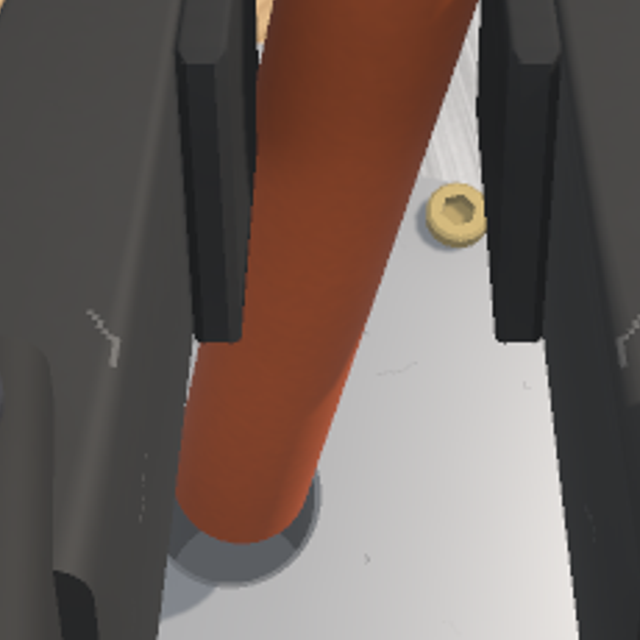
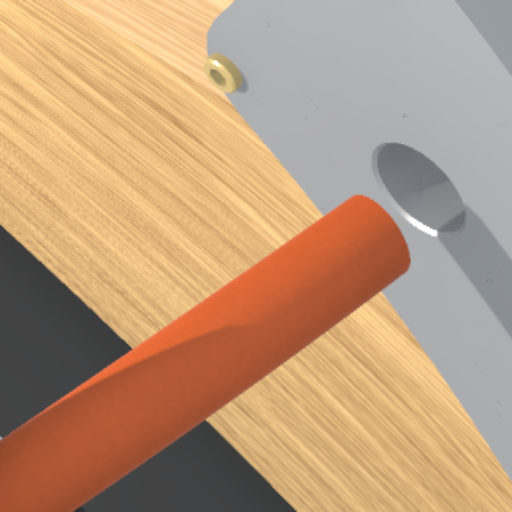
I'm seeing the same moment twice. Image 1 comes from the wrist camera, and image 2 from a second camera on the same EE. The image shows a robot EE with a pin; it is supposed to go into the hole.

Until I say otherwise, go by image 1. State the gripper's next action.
Tilt the pin's tail end 7.7 degrees left and 4.6 degrees to the near side, pivoting on its tip. Move the pin 1.4 mm to the far side. Then slide it straight in.
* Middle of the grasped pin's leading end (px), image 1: (241, 474)
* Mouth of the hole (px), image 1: (233, 495)
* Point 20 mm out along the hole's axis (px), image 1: (229, 392)
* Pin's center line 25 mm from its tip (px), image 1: (291, 296)
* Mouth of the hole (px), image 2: (417, 191)
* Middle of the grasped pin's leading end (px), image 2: (378, 234)
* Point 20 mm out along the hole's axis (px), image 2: (303, 310)
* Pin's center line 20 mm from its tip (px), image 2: (232, 339)
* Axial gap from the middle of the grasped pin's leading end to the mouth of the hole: 8.3 mm
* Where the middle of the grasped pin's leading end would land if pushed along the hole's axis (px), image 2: (423, 186)
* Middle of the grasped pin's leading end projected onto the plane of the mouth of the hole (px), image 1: (242, 513)
